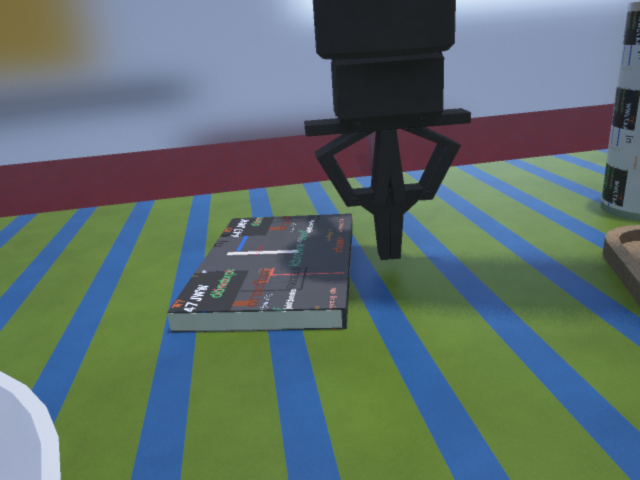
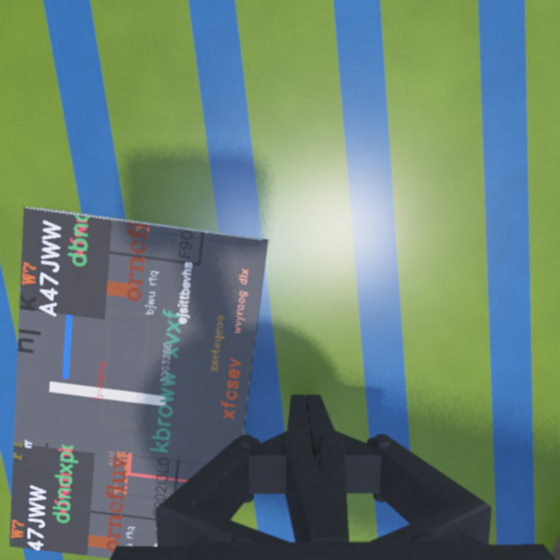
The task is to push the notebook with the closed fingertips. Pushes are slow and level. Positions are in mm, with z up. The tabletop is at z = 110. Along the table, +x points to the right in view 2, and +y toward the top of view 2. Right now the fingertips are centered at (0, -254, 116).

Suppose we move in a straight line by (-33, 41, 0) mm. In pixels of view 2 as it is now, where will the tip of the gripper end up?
(217, 306)

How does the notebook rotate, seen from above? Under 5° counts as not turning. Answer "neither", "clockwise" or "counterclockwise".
counterclockwise

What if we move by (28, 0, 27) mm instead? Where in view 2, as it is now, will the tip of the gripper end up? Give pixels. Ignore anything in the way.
(398, 448)

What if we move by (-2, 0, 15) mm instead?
(302, 429)
